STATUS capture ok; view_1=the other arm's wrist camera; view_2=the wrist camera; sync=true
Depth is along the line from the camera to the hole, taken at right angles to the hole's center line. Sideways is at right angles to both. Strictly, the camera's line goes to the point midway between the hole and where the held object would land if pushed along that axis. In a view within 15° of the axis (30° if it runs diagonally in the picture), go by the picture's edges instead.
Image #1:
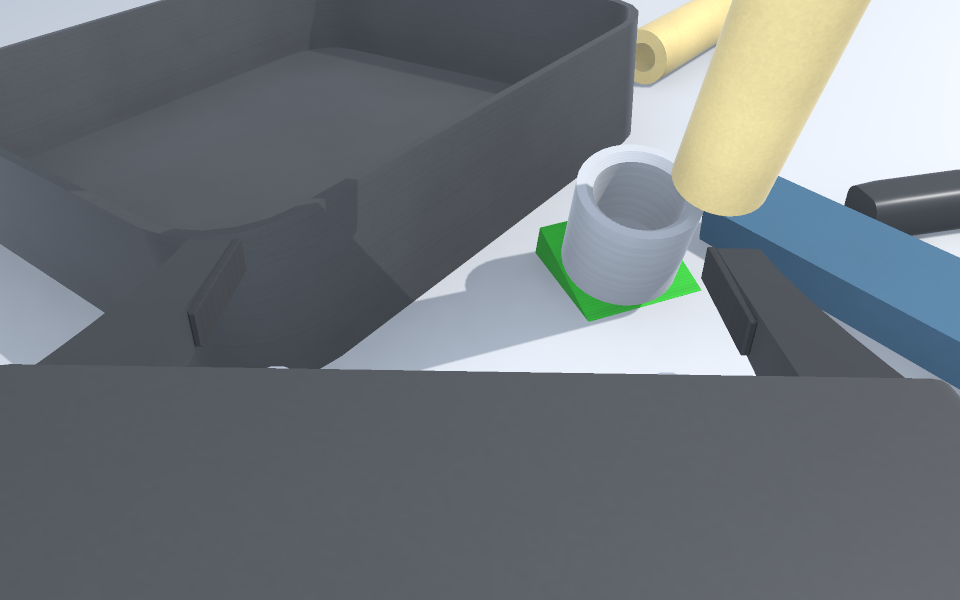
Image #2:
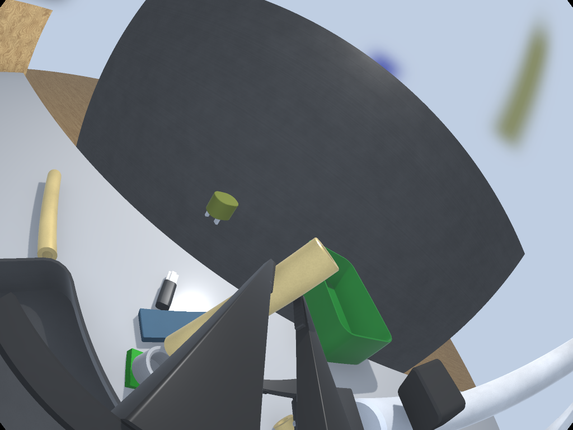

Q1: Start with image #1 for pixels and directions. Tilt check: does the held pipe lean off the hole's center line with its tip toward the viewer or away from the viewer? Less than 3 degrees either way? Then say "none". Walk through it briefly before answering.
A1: Tip at (719, 180)
30 mm back along its center line: (770, 64)
If it were straight, that would be at (770, 64)
The difference has a component of 0.0 px away from the viewer
At about 3.23 px/mm, that's 0.0 / 3.23 = 0.0 mm
Its rear end leans asin(0.0 / 30) = 0° that way
=> none
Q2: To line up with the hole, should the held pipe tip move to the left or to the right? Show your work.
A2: Tip at (719, 180), hole at (640, 189)
Gap along the axis ≈ 5.5 mm
Pushed straight in, it lands at (711, 197)
Its miss has a component of 69.2 px to the right
Scale that way ≈ 4.56 px/mm
Offset = 69.2 / 4.56 = 15.2 mm
=> left
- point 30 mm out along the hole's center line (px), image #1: (676, 79)
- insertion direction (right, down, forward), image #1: [-0.05, 0.57, 0.82]
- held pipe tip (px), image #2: (176, 347)
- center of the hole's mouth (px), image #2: (164, 365)
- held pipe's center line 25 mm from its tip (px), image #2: (196, 336)
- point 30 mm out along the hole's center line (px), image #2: (188, 353)
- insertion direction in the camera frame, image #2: [-0.79, 0.60, 0.11]
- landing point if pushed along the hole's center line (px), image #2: (172, 350)
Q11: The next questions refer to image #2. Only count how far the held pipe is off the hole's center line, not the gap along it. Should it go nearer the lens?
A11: Yes
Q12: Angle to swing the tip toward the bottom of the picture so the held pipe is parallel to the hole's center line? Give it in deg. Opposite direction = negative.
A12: 0
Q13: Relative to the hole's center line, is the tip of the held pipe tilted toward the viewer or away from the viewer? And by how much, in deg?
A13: 0 degrees
